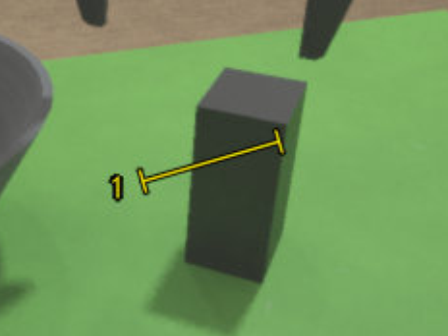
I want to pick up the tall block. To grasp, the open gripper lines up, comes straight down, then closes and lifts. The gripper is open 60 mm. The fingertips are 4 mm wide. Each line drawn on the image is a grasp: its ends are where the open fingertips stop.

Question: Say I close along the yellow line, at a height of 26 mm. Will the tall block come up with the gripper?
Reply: No
